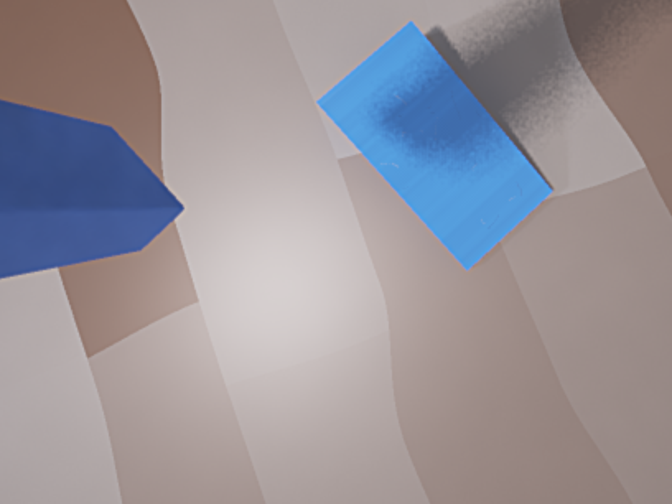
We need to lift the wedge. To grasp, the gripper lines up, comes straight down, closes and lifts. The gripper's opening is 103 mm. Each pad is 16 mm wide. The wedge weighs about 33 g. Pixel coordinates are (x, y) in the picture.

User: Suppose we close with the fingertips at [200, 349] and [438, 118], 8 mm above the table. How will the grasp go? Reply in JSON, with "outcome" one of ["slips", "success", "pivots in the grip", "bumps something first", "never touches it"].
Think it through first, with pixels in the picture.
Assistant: Way in: a finger hits the wedge at [438, 77].
Answer: {"outcome": "bumps something first"}
